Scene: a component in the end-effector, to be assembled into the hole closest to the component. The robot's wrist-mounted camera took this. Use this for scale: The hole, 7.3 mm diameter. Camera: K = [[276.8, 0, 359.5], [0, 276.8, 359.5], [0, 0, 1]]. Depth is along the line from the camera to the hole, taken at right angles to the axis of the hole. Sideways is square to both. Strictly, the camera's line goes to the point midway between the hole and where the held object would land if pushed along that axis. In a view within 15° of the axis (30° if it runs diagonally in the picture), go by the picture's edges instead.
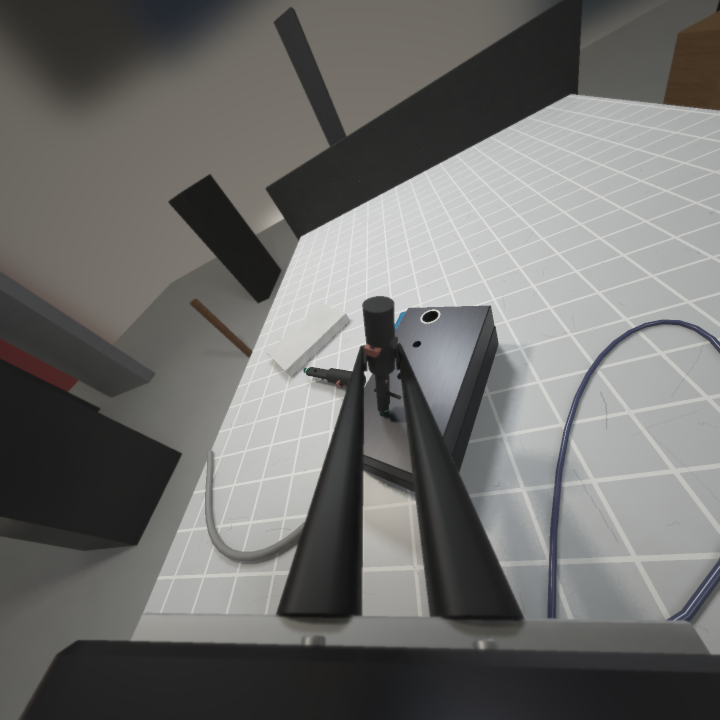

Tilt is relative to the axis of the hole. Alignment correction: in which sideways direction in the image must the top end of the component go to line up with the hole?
Left
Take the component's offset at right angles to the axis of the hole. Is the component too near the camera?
Yes
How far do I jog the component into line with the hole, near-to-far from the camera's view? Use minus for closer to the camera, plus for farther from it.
+1.8 mm
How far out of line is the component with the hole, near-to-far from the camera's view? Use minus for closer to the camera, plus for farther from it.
-1.8 mm
